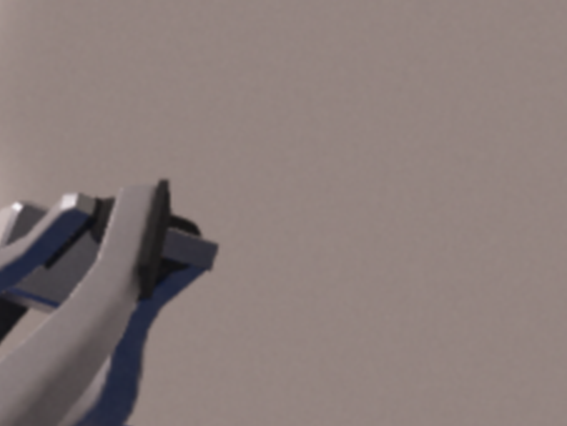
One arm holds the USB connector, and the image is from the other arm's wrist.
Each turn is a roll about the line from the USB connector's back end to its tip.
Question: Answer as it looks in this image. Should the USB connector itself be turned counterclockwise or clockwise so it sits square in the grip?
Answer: clockwise

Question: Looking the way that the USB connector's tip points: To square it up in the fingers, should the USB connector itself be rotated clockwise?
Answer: no

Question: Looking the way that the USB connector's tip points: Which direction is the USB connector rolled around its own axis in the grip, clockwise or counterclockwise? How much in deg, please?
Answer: 5 deg clockwise

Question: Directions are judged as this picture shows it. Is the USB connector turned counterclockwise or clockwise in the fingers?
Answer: counterclockwise
